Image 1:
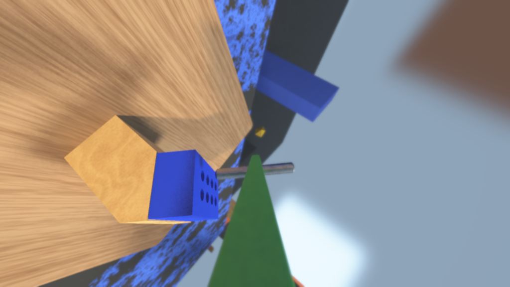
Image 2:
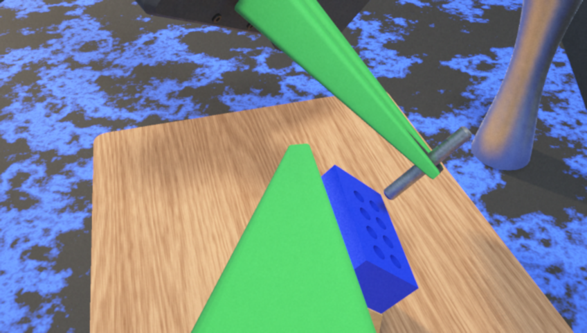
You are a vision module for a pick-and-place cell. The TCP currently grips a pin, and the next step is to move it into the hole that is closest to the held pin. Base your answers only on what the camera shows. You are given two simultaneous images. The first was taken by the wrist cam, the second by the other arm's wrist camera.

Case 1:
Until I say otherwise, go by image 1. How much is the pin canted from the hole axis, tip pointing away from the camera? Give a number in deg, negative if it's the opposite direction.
0.0
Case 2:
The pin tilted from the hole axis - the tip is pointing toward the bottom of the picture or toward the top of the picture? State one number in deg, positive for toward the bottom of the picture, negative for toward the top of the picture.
0.0
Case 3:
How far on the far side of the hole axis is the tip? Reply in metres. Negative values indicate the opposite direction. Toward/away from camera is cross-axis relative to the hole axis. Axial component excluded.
0.0000
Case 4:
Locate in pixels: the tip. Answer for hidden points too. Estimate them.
(216,174)
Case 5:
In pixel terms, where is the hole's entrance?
(202,175)
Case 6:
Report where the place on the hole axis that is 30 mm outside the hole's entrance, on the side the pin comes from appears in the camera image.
(251,171)
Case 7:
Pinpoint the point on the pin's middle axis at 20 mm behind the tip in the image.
(248,171)
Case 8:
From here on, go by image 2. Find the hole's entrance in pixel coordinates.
(374,206)
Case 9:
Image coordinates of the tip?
(387,195)
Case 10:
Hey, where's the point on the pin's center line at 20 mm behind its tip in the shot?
(419,169)
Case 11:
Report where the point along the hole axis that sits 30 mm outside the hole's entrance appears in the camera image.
(423,167)
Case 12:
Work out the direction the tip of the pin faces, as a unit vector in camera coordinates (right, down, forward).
[-0.67, 0.62, 0.40]
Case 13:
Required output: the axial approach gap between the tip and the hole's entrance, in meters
0.0082
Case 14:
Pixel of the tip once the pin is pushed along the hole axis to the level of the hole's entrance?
(374,206)
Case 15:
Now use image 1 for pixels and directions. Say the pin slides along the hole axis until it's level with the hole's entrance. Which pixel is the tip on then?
(202,175)
